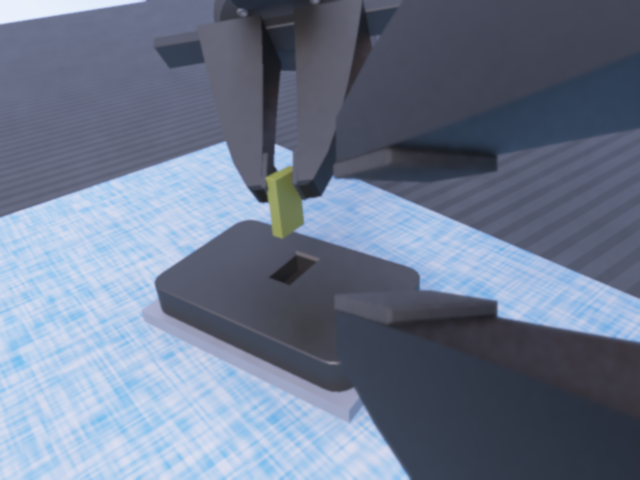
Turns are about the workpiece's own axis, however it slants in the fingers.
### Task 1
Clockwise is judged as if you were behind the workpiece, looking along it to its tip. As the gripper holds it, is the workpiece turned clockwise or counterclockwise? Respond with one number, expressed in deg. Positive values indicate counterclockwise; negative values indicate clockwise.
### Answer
-30

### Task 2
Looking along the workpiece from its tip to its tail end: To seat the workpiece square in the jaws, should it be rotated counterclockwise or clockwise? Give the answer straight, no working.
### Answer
clockwise

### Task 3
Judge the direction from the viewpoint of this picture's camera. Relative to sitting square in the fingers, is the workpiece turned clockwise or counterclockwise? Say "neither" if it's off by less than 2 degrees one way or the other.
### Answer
clockwise

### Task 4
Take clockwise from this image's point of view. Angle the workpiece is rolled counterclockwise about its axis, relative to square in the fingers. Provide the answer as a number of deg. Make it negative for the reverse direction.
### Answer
-30
